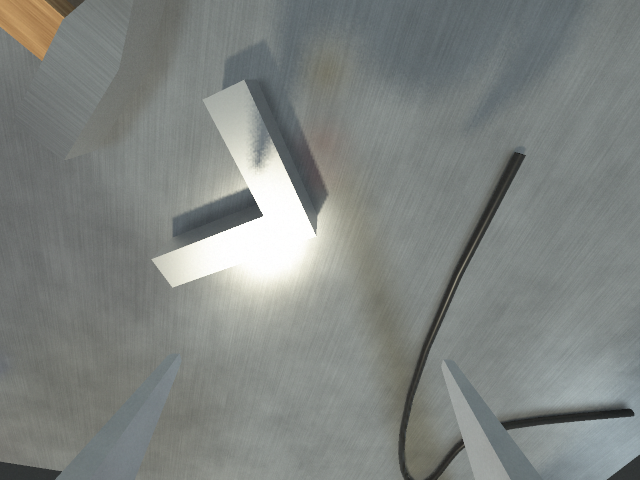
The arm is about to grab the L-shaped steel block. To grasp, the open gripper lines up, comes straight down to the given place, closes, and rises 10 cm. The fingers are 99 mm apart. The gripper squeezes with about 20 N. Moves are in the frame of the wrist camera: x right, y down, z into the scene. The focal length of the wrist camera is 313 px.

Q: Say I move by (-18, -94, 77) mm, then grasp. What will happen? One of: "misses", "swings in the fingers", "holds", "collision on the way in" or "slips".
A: swings in the fingers
